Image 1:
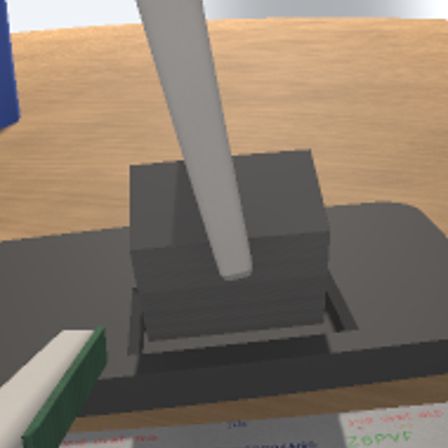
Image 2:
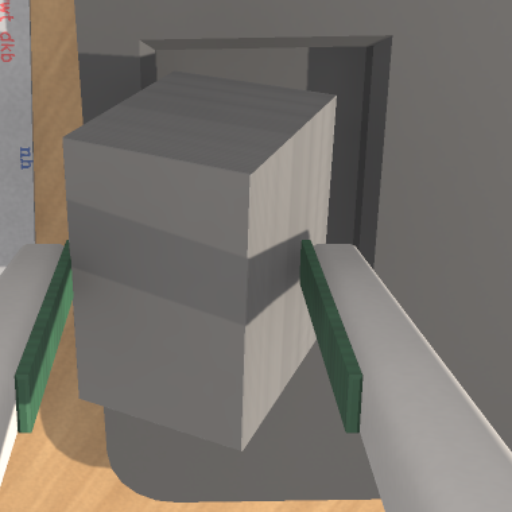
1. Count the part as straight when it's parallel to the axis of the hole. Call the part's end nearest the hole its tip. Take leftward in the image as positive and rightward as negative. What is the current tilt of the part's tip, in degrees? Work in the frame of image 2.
-26°

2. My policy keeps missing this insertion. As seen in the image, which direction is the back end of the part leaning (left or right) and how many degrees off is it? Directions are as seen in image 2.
Left, 26 degrees

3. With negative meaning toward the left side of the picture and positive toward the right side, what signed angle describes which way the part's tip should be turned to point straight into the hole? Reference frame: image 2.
-26°

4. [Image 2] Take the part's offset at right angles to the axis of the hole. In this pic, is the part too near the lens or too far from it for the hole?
Too near

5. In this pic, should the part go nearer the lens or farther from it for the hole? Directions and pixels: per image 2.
Farther

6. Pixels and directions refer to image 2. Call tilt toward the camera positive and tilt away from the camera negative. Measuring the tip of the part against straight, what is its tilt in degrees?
-5°

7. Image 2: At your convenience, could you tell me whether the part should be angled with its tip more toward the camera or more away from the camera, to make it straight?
Toward

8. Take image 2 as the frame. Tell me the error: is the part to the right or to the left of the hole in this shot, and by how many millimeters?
To the left, 2.1 millimeters
